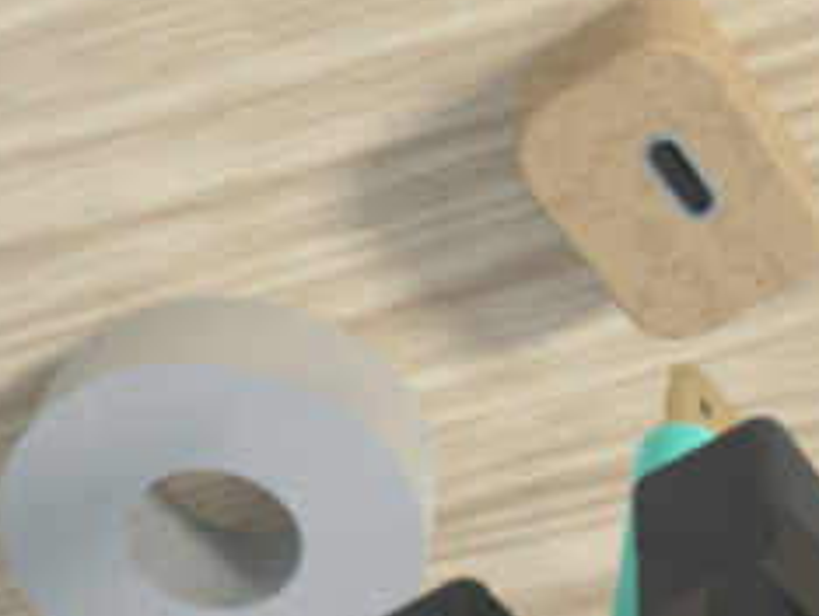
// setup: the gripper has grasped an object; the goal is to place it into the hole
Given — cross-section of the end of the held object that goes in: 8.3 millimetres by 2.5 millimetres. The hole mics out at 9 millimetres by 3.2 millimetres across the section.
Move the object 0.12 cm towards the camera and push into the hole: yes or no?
No. Swing the object's back end 10 degrees right and 11 degrees towards the camera, pivoting on its tip. Then make that move, and slide it straight in.
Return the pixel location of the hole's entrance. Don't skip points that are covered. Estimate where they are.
(681, 177)
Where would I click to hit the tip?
(707, 395)
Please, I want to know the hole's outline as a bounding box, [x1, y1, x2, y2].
[647, 139, 714, 214]
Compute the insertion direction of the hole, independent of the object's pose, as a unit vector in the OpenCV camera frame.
[0.00, -0.46, 0.89]
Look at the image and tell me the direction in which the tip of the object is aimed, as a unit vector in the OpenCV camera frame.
[0.14, -0.63, 0.76]
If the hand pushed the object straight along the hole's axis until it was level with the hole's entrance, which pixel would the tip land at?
(681, 188)
